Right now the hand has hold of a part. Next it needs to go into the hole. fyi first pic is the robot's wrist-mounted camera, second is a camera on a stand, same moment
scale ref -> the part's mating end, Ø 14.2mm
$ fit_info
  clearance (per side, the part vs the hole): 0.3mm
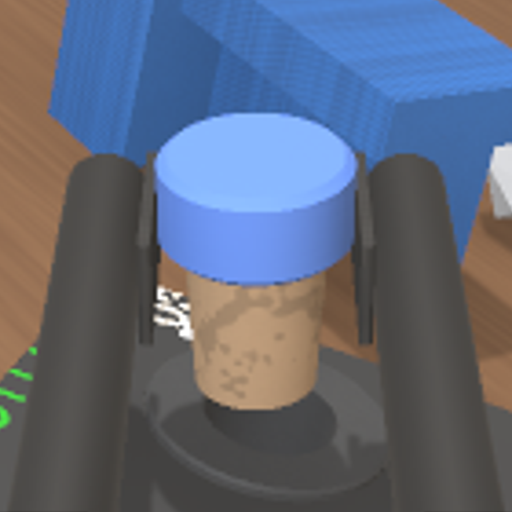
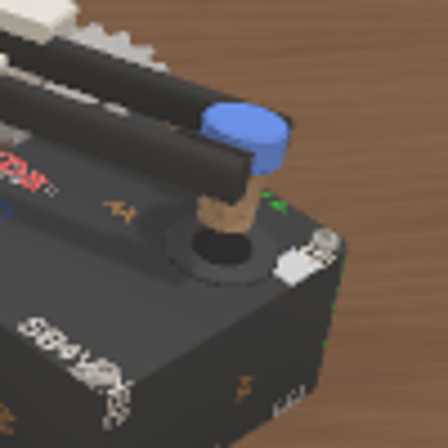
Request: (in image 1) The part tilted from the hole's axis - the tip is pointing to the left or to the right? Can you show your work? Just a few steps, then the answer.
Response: Tip at (255, 374)
20 mm back along its center line: (255, 208)
If it were straight, that would be at (295, 209)
The difference has a component of 38.8 px to the left
At about 9.96 px/mm, that's 38.8 / 9.96 = 3.9 mm
Its back end leans asin(3.9 / 20) = 11° that way, so its tip points to the right
Final answer: right
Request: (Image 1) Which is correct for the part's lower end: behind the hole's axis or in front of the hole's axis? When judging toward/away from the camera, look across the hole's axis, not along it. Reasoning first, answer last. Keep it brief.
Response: Image 1: tip at (255, 374), hole at (270, 412)
Image 2: tip at (224, 220), hole at (222, 246)
Let g be the gap along the axis, d the offset away from image 1's camera, and s the offset to the right in image 1
s ≈ -2.4 mm
In image 1 it looks 3.5 mm out along the axis: 0.83 g + 0.55 d = 3.5
In image 2 it looks -0.7 mm across the axis (right is positive): 0.92 d - 0.4 s = -0.7
Solving: g = 5.4 mm, d = -1.8 mm
Final answer: in front
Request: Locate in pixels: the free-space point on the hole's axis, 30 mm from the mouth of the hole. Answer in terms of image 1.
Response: (330, 167)
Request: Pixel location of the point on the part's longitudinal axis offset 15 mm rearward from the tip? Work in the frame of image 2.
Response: (237, 162)
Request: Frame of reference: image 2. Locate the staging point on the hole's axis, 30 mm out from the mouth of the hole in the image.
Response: (242, 143)
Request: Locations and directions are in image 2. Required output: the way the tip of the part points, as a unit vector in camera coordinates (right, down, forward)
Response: [-0.17, 0.91, 0.38]
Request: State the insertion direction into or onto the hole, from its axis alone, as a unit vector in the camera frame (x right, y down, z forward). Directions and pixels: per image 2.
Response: [-0.10, 0.83, 0.55]
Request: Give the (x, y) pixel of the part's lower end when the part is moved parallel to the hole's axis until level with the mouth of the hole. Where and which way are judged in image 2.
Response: (220, 238)
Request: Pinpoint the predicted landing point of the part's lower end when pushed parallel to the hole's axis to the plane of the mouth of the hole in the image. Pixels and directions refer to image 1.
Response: (245, 416)
